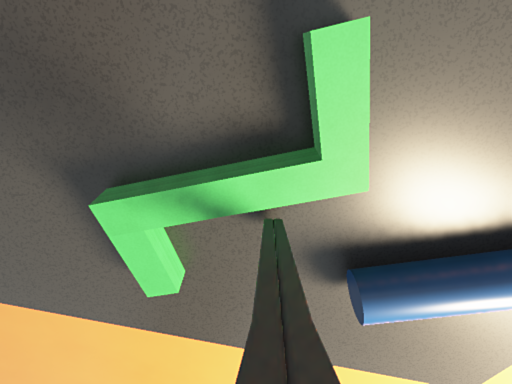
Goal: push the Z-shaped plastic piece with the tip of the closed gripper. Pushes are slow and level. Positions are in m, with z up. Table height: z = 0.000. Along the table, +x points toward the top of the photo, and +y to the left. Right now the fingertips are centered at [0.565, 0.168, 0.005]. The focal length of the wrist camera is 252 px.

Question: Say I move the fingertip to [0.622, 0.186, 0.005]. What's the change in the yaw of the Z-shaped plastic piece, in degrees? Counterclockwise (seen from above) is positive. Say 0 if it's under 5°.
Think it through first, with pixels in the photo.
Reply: The push goes from [272, 225] to [233, 107].
In the photo, it goes mostly up.
The center of mass is at [227, 189].
The push's line passes right of the center of mass.
Pushing up, right of the center of mass, turns it counterclockwise.
Answer: 30

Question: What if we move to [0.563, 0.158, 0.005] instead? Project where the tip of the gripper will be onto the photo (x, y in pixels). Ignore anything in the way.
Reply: [293, 227]

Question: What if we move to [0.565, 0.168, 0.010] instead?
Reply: [273, 231]
